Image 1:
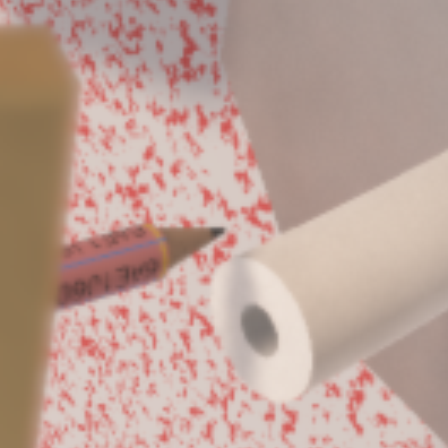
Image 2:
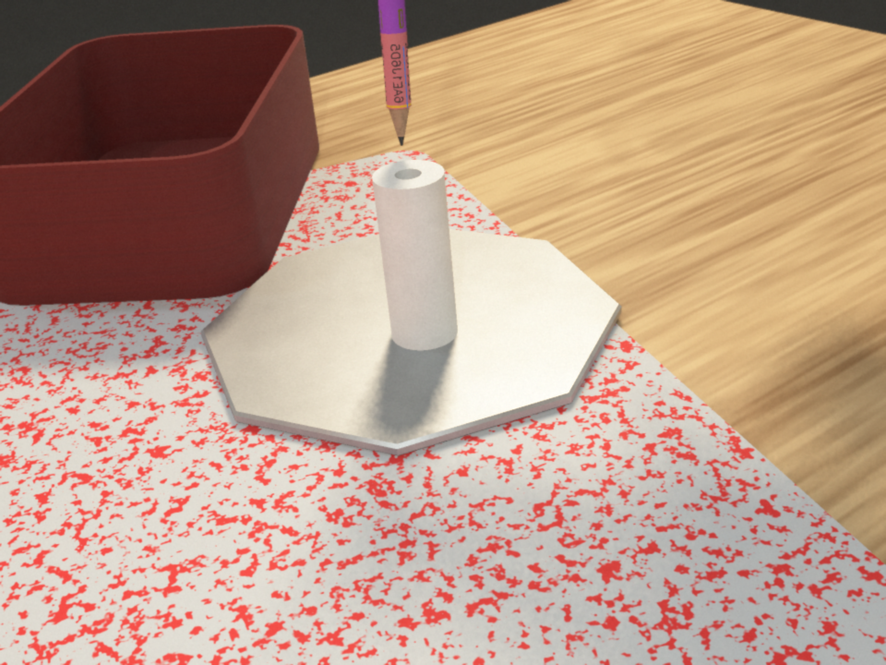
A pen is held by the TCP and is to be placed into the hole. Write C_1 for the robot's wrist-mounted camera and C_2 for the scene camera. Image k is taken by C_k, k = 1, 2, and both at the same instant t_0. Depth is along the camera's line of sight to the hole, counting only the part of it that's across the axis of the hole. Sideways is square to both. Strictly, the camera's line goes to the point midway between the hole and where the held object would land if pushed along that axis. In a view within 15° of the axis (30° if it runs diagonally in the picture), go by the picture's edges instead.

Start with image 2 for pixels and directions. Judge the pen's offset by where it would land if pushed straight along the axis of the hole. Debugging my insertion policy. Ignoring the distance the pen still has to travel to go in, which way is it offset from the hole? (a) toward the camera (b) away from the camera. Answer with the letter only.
b
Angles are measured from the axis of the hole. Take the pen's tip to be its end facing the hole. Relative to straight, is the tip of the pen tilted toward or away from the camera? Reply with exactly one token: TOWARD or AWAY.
TOWARD
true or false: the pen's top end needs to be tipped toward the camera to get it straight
true
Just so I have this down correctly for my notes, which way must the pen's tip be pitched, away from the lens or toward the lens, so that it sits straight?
Away
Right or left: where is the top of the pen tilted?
right
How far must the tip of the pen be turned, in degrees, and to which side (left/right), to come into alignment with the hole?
2 degrees, right
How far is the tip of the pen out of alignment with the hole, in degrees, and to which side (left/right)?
2 degrees, left
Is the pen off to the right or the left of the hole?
It's off to the left.
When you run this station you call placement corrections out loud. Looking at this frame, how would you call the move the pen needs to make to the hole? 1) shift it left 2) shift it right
2
